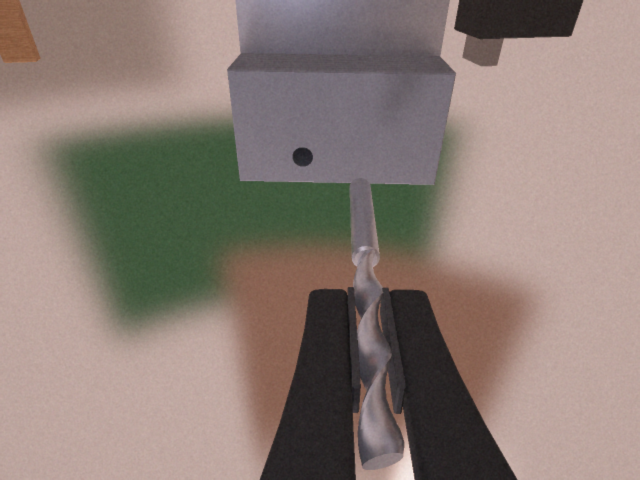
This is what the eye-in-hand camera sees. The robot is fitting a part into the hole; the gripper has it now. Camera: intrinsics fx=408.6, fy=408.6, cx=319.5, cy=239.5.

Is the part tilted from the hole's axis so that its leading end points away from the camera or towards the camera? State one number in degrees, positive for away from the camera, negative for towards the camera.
2.5
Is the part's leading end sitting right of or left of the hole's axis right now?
Right
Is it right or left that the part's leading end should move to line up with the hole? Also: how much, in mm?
Left, 16 mm
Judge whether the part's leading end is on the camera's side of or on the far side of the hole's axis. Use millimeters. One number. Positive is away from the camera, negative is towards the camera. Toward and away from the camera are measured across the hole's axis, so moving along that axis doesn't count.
4
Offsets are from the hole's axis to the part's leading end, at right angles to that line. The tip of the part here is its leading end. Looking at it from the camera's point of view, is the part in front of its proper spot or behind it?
behind
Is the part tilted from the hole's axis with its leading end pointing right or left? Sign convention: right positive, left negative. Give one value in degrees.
1.2
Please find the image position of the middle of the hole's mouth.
(302, 157)
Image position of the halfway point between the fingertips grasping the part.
(367, 299)
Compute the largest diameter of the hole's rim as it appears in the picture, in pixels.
21 px
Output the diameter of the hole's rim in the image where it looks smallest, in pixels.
19 px
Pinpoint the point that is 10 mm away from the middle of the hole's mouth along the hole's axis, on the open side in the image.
(300, 173)
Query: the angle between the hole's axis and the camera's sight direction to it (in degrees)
24.5°
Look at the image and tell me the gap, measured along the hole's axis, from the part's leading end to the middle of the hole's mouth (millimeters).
10 mm
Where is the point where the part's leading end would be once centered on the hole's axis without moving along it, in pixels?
(300, 173)
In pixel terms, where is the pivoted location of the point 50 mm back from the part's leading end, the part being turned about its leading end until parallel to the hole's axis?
(376, 333)
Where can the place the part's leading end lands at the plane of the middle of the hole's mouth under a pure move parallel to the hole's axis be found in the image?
(358, 169)
